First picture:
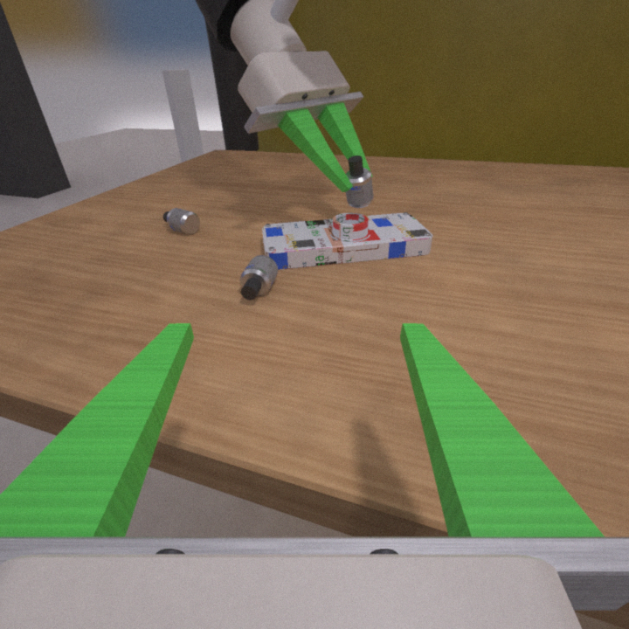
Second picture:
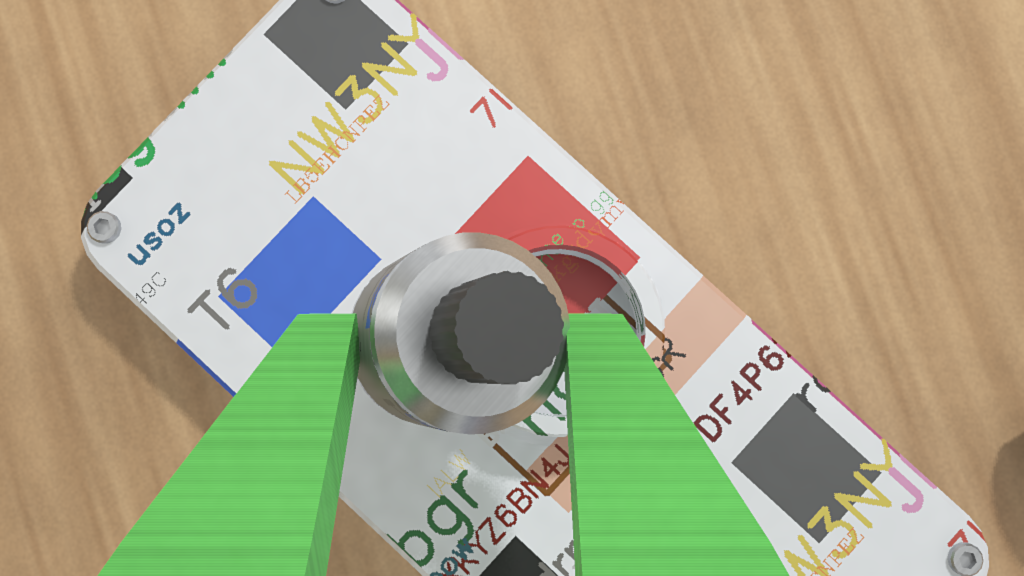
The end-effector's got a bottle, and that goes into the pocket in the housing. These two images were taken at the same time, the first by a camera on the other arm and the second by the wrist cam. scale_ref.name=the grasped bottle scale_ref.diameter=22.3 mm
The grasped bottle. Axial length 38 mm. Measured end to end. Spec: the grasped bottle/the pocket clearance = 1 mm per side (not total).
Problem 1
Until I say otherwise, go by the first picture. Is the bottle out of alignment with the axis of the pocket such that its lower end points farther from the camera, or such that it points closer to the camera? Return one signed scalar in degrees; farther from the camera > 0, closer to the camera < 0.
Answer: 14
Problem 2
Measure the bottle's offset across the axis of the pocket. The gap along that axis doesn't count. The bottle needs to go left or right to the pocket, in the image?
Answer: Left
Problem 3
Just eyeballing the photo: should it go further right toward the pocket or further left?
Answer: It should go further left.
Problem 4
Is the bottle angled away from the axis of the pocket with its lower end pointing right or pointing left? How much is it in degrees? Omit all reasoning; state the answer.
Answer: 9° right
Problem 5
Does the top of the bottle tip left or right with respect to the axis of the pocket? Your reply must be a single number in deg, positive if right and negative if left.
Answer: -9
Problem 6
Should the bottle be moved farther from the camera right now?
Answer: No
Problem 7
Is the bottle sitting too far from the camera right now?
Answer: Yes
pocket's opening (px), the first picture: (350, 218)
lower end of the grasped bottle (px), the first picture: (360, 202)
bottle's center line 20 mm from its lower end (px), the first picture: (357, 180)
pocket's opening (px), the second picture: (559, 330)
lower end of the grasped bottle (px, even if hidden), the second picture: (429, 339)
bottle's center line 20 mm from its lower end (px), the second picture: (466, 333)
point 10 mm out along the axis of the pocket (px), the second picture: (562, 326)
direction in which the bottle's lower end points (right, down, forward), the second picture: [-0.28, 0.08, 0.96]
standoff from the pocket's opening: 9 mm
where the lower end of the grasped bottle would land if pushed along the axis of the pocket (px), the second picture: (434, 341)
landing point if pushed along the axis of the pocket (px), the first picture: (360, 212)
